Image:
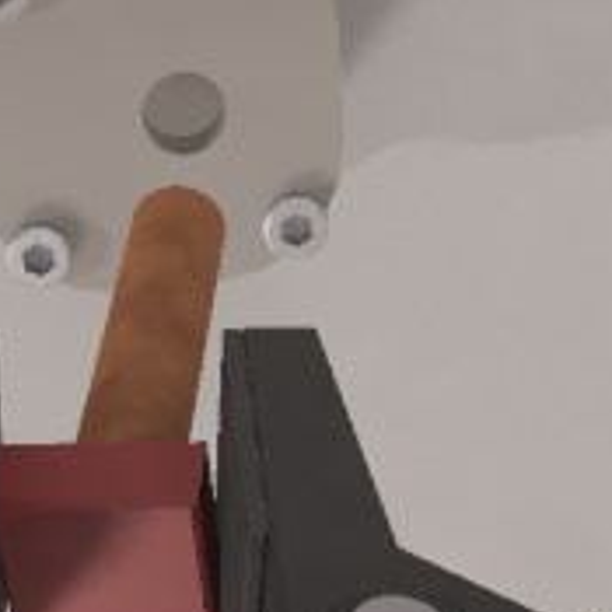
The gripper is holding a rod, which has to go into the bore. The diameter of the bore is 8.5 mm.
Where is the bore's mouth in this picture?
(184, 113)
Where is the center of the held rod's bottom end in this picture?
(178, 227)
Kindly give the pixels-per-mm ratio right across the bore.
10.0
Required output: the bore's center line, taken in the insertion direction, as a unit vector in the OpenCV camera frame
[-0.01, -0.53, 0.85]
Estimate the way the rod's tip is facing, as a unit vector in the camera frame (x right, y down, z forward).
[0.14, -0.68, 0.72]
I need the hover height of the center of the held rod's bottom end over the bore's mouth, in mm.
27.0
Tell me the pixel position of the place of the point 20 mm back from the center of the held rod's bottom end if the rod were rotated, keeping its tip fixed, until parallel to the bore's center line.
(189, 322)
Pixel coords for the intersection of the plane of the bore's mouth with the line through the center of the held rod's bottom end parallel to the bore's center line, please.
(168, 131)
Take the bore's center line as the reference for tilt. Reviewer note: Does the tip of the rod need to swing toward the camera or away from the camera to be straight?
The tip needs to swing 10° away from the camera.
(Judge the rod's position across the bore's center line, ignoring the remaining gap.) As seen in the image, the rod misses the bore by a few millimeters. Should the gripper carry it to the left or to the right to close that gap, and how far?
To the right, 1.8 mm
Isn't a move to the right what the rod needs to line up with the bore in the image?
Yes
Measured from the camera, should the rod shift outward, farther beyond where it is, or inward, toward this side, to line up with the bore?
Inward
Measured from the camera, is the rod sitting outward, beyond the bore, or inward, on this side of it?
Outward
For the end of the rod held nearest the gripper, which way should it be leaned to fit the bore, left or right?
right
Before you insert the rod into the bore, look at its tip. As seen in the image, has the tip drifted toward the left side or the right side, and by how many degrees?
The right side, 10 degrees
